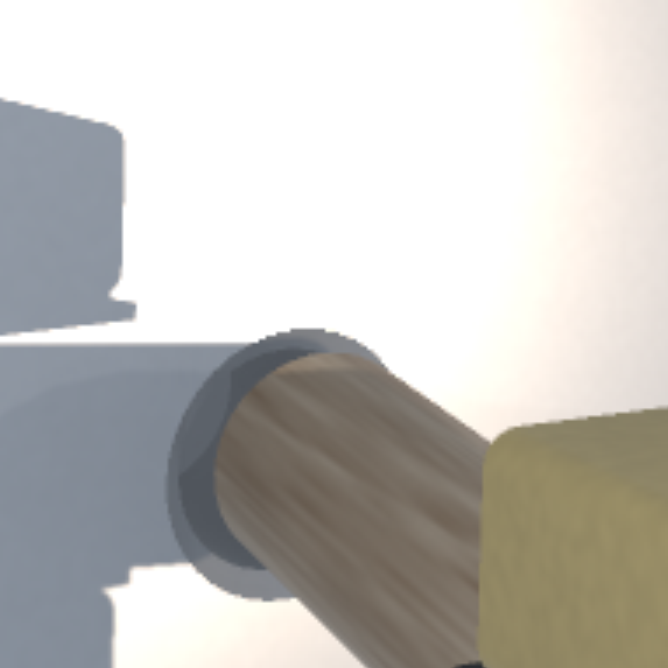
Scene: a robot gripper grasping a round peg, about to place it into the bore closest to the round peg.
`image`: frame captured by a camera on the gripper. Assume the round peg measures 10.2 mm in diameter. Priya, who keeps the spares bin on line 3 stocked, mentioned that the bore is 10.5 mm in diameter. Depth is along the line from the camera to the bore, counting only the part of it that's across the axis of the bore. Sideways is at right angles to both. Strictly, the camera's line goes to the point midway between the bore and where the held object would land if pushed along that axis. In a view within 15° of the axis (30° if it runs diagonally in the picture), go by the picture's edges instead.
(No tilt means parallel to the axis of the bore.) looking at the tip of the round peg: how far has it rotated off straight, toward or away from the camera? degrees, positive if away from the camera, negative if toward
+6°

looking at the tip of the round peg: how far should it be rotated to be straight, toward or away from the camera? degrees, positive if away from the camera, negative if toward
-6°

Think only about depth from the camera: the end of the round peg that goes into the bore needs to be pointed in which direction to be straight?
Toward the camera

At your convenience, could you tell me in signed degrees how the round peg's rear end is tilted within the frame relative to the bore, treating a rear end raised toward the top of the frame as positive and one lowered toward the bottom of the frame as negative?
-7°

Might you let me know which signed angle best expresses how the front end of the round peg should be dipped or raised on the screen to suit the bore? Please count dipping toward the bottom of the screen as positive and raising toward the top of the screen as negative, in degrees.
+7°

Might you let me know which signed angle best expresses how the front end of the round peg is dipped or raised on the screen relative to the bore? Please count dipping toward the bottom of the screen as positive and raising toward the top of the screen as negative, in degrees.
-7°

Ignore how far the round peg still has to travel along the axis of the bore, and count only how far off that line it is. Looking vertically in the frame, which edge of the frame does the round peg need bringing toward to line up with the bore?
The bottom edge

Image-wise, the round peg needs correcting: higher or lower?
Lower
